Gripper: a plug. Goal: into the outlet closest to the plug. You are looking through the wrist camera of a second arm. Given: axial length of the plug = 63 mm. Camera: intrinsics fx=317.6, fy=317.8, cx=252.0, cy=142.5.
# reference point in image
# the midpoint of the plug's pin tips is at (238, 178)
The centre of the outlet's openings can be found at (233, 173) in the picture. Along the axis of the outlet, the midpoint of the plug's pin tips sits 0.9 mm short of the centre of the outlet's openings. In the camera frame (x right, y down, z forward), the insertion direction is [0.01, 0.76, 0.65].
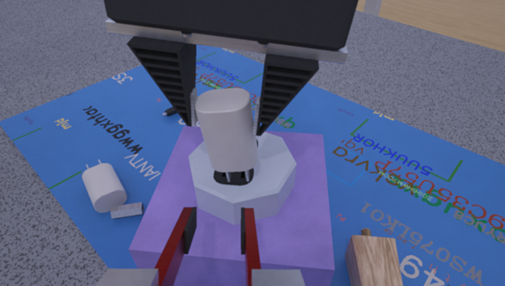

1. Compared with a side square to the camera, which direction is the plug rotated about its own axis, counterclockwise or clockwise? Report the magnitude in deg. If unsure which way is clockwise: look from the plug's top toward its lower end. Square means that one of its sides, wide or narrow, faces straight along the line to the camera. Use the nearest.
clockwise, 14°

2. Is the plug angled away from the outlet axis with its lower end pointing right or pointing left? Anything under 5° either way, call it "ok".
right

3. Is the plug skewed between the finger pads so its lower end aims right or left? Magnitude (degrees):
right, 12°

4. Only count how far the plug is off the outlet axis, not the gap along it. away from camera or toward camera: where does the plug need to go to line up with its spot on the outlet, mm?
away from camera, 6.3 mm

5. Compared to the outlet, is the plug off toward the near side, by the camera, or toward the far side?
Toward the near side, 6.3 mm.

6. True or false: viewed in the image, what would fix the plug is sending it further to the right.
False

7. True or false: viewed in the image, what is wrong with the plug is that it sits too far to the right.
True
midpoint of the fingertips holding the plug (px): (224, 127)
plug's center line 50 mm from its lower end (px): (226, 118)
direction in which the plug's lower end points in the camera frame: [0.12, 0.76, 0.64]
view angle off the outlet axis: 44°
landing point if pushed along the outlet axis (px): (239, 179)
